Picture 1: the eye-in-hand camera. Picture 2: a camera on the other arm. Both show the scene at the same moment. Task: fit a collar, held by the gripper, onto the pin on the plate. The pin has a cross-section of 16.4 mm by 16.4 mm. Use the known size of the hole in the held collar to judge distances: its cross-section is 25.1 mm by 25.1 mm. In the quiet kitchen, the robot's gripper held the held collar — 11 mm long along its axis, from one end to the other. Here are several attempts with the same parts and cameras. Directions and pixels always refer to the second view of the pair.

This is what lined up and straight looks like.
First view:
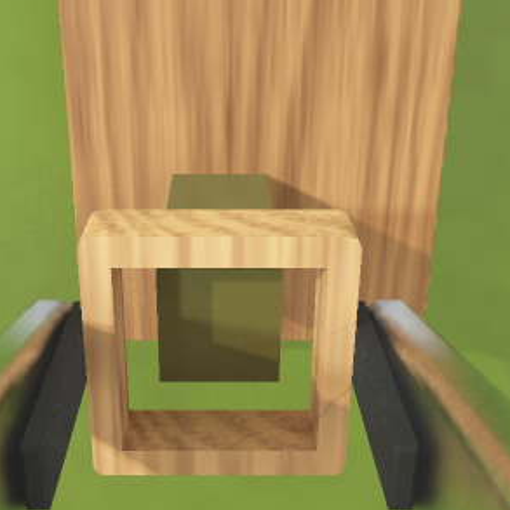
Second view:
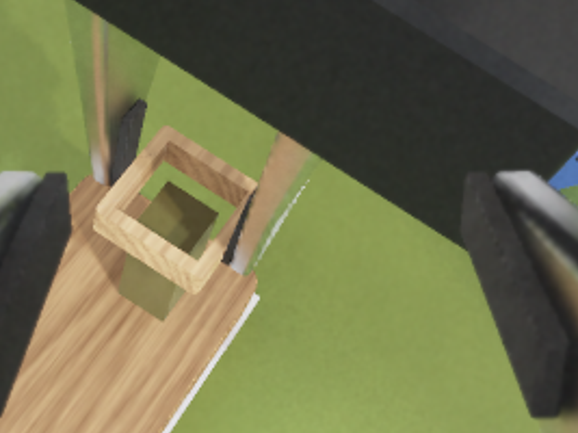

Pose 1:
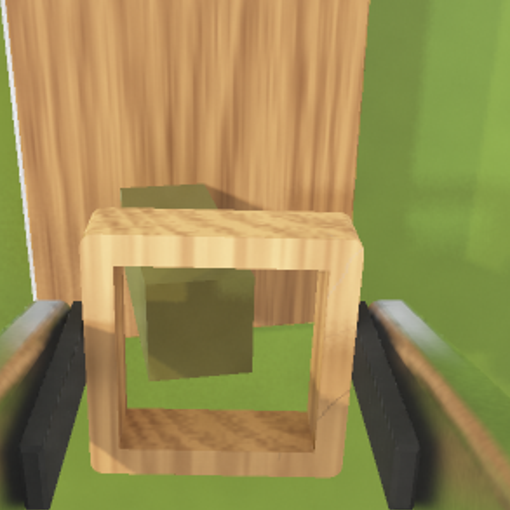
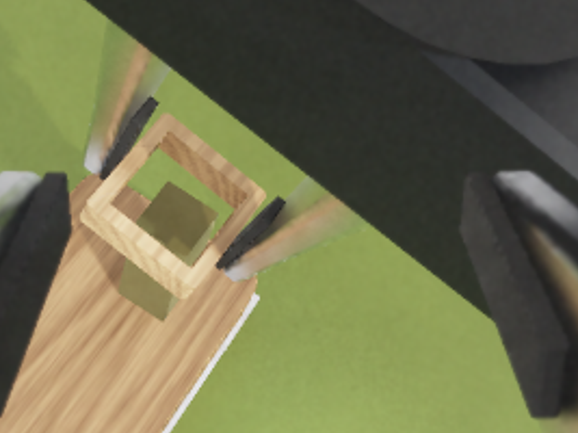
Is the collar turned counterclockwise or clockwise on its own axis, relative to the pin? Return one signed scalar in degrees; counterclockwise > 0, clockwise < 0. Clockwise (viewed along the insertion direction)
-1
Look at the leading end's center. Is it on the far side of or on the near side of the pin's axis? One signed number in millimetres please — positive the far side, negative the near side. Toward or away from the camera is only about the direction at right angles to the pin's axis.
-8
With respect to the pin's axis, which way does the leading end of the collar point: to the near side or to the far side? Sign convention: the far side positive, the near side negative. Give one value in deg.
5
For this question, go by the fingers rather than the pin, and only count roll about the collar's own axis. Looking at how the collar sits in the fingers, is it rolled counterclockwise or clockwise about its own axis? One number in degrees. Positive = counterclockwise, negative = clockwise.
-1
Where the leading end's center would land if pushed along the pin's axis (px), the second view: (160, 240)
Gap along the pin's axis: 15 mm

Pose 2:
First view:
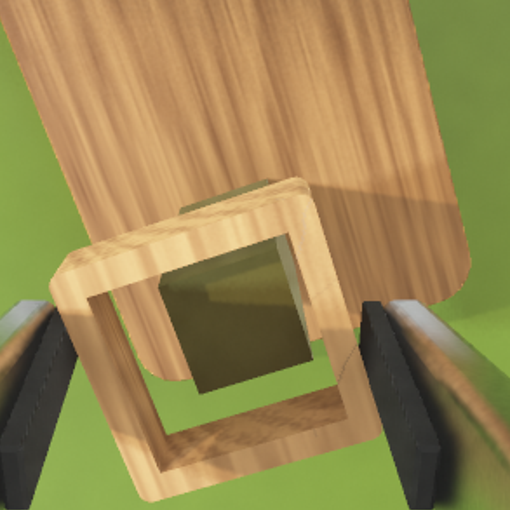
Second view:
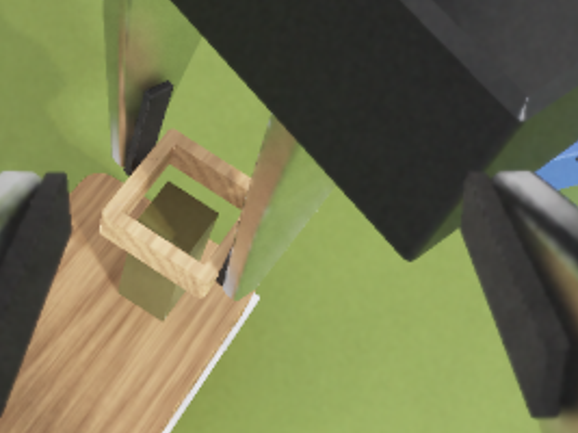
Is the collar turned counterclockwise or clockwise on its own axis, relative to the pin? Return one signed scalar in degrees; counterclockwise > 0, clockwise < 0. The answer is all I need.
0
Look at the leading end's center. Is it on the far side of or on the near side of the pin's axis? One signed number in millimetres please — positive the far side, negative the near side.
-1
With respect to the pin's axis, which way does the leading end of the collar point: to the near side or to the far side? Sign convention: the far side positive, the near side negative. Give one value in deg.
0
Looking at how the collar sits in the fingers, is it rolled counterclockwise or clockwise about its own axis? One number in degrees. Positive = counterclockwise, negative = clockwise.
19
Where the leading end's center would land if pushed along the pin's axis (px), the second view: (182, 222)
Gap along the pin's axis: 1 mm

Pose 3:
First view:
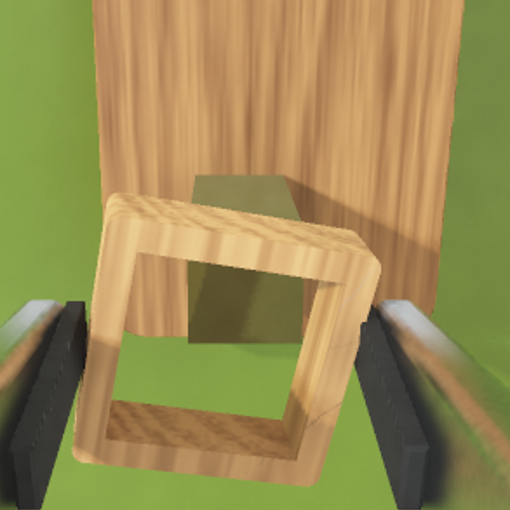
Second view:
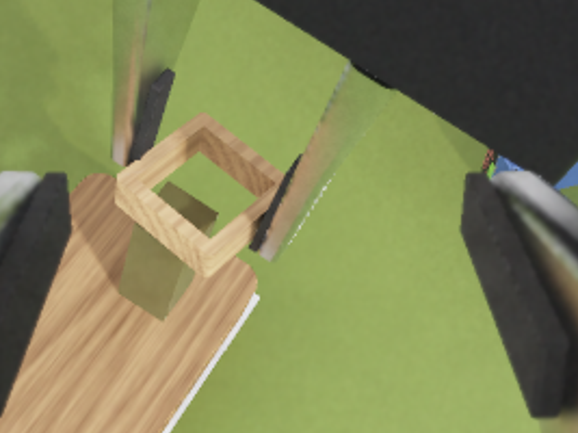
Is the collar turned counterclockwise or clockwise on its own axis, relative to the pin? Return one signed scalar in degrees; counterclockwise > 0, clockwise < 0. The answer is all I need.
-11
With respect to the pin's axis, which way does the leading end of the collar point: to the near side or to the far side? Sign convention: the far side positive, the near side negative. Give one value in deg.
-6
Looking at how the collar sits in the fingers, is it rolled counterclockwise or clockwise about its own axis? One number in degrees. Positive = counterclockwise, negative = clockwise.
-12
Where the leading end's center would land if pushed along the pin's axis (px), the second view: (196, 221)
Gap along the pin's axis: 9 mm

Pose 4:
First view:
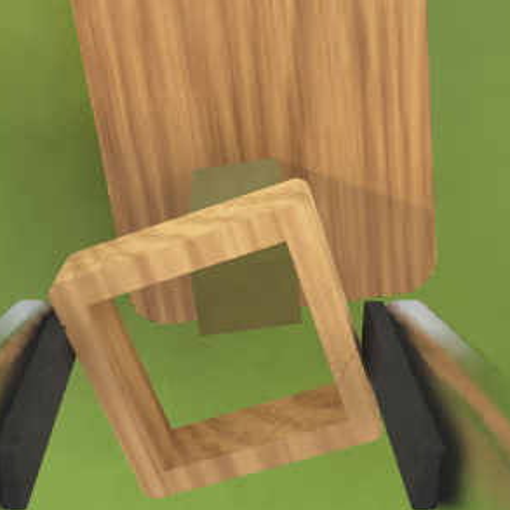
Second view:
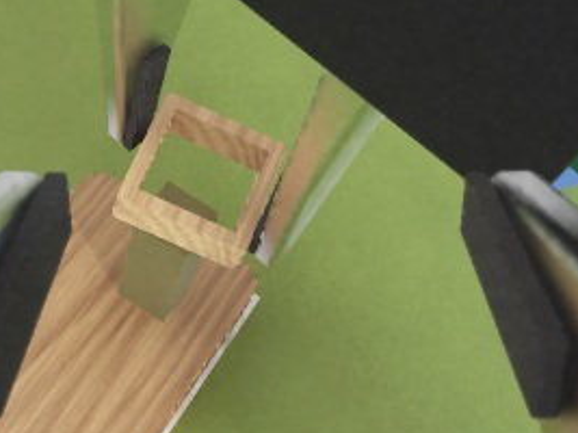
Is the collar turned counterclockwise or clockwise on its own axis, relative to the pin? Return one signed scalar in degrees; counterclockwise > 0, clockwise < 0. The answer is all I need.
12
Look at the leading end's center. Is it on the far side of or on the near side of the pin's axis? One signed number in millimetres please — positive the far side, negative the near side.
-2
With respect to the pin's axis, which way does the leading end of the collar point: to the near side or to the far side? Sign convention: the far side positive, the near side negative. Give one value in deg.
-1
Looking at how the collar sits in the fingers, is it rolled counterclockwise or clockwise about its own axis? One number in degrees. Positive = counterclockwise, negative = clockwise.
20
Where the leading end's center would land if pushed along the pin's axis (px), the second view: (183, 228)
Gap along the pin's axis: 21 mm
